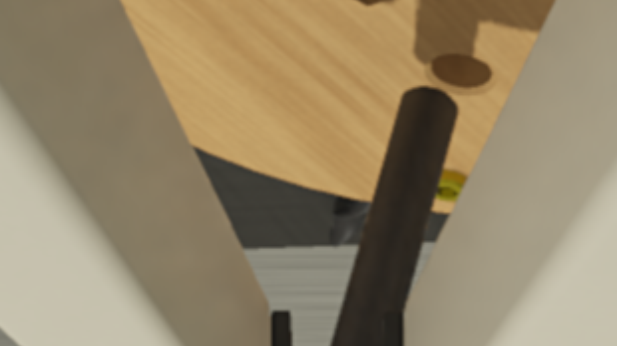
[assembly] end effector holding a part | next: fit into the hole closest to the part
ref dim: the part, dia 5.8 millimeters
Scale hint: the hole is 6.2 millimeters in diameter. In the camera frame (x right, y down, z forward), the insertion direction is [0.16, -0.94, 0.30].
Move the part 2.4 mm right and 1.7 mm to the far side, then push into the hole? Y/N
No. Swing the part's tail end 5 degrees right, pivoting on its leading end. Then make that move, and guide it straight in.
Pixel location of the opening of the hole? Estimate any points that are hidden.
(460,75)
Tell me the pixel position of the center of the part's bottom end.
(431,100)
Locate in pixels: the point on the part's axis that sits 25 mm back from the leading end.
(367,327)
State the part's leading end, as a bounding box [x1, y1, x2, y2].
[408, 85, 454, 113]
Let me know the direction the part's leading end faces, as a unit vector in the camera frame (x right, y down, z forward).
[0.25, -0.92, 0.31]
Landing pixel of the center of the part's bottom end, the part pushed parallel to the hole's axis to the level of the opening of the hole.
(438,61)
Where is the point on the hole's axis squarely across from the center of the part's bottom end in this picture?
(454,113)
